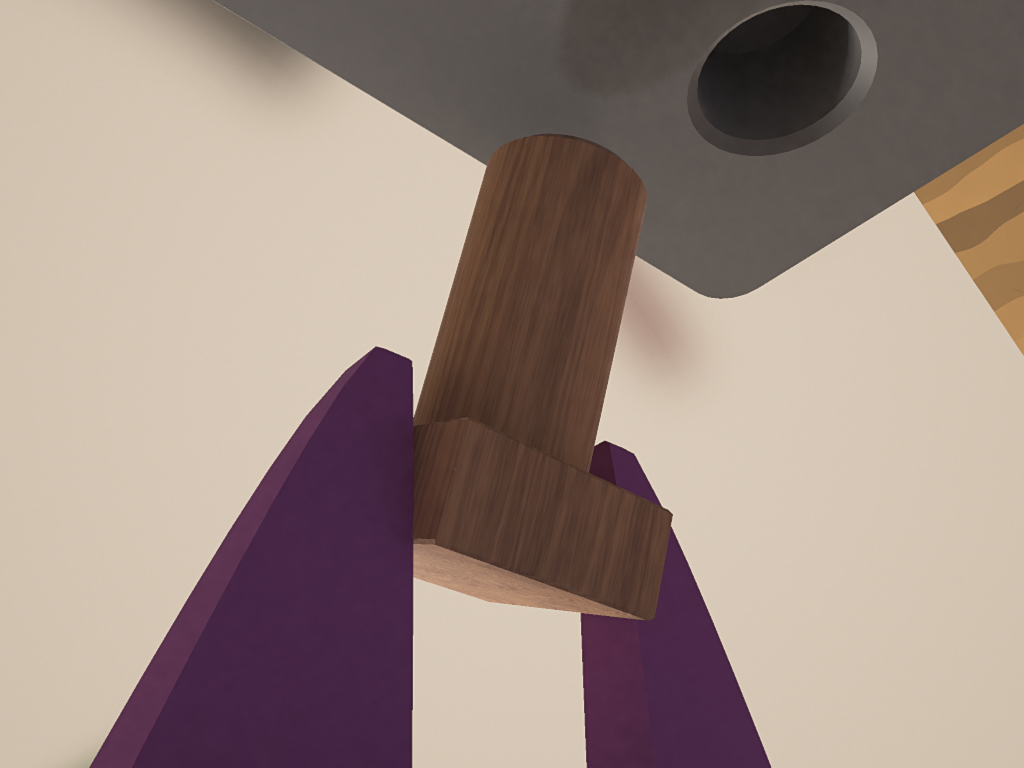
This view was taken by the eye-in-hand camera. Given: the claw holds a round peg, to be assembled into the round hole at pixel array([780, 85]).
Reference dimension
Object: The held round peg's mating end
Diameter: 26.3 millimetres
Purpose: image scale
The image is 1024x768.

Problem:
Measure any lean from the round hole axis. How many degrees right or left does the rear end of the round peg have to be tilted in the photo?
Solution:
20° right.
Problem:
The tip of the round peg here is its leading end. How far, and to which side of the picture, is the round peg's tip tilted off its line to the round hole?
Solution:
20° to the right
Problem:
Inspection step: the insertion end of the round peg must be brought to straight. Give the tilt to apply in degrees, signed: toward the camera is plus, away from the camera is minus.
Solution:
-8°
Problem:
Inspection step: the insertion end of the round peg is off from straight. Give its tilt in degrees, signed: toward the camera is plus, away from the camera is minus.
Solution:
8°
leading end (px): [568, 177]
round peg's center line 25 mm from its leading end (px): [533, 315]
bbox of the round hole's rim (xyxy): [699, 12, 864, 147]
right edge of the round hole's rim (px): [864, 61]
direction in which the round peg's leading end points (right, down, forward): [0.23, -0.91, 0.33]
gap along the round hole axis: 12.2 mm
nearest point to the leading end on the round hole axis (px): [797, 135]
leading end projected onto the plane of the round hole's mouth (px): [562, 126]
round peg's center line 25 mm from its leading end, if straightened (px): [582, 298]
